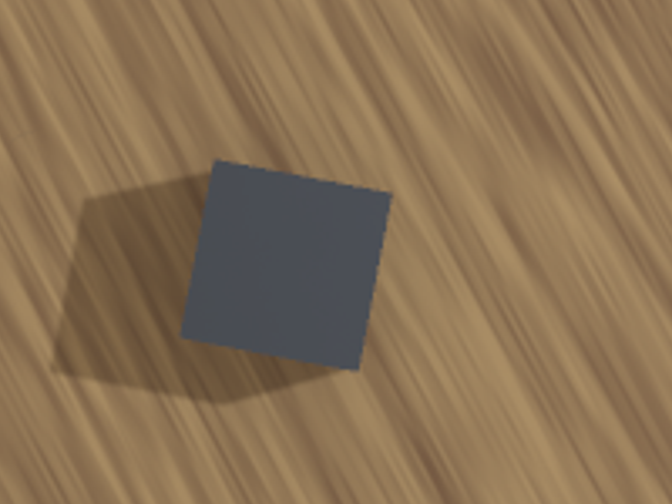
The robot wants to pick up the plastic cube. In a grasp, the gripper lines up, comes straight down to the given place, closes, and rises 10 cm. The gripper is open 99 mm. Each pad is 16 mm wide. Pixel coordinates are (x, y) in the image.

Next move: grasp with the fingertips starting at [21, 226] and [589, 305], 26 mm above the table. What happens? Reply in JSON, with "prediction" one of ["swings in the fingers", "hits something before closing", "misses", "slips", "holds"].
{"prediction": "holds"}
